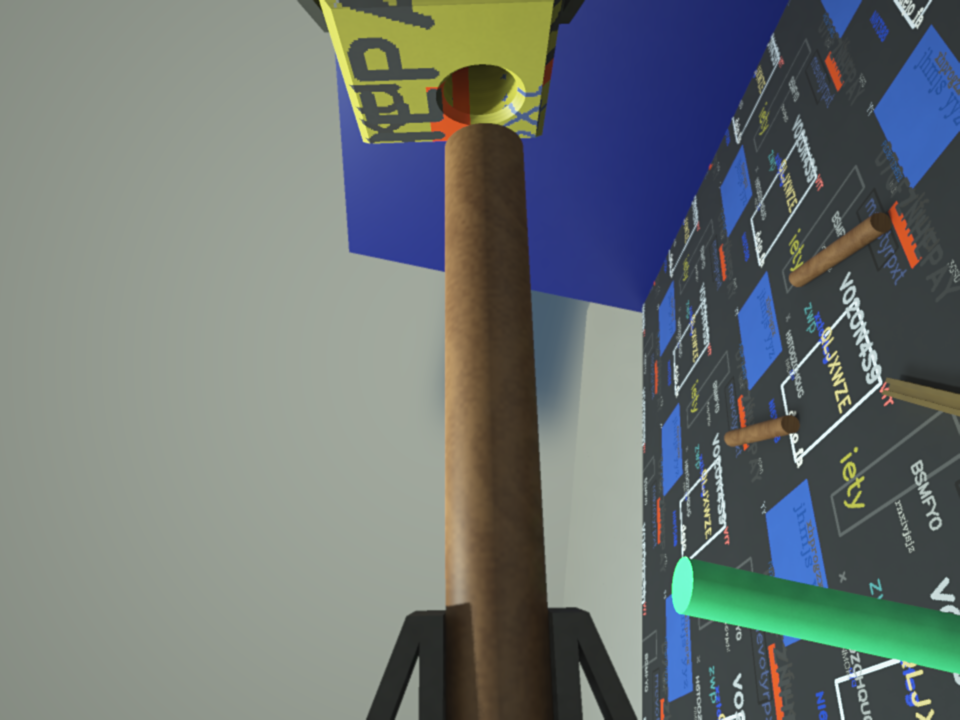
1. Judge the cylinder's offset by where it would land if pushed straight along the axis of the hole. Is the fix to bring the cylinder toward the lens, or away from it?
Away from the lens, 6.8 mm.

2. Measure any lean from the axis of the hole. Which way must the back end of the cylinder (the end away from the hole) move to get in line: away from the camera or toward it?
Away from the camera

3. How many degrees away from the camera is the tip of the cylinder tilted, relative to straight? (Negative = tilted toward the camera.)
4°
